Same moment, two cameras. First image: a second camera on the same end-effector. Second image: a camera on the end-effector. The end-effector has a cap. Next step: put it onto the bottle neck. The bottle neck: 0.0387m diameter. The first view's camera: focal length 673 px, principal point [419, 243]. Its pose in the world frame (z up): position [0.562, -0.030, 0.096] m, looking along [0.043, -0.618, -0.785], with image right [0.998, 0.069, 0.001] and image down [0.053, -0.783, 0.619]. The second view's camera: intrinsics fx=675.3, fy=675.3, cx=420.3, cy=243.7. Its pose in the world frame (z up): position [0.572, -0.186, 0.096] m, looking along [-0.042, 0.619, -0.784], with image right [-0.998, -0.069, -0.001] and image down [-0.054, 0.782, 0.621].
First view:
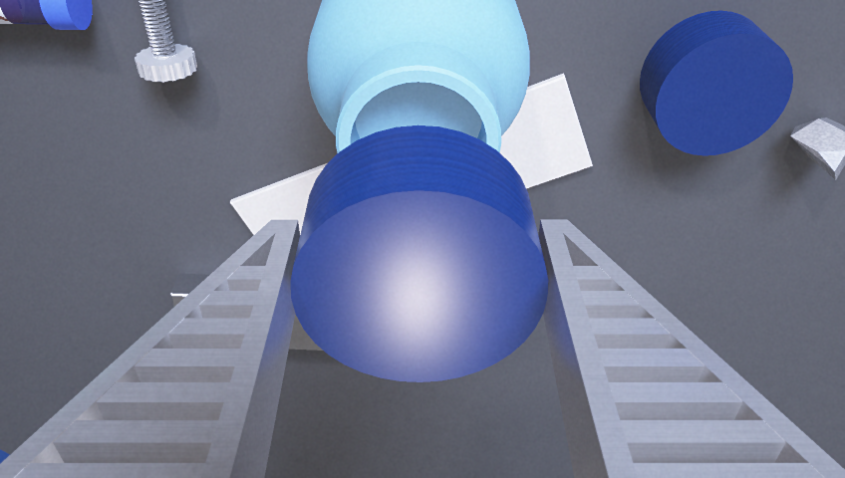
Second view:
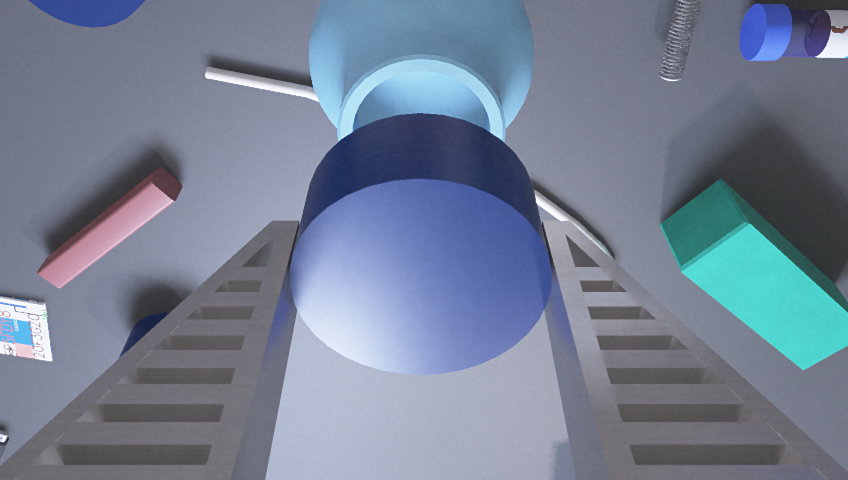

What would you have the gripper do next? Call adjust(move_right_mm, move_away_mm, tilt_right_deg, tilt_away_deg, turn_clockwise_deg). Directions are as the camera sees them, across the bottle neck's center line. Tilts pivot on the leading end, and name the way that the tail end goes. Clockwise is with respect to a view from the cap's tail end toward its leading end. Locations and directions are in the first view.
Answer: adjust(-0.1, 0.0, 0, 0, 0)
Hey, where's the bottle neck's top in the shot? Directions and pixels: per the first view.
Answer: [418, 145]
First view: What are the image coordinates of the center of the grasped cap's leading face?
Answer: [418, 224]
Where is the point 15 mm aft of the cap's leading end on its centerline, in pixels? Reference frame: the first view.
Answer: [419, 274]
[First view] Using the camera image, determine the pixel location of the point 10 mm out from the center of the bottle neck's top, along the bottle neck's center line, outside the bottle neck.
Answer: [418, 168]
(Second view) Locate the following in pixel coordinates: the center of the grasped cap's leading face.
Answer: [421, 215]
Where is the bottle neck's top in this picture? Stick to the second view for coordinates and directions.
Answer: [421, 136]
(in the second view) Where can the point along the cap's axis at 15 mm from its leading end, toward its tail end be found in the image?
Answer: [420, 265]
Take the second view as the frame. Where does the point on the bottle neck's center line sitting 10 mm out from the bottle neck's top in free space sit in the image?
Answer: [421, 159]
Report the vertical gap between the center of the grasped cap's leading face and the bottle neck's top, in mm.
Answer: 30.8
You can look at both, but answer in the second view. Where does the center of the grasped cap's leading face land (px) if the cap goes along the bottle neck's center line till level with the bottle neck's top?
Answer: [421, 136]
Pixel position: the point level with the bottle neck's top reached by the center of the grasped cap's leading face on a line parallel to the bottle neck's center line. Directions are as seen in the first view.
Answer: [418, 145]
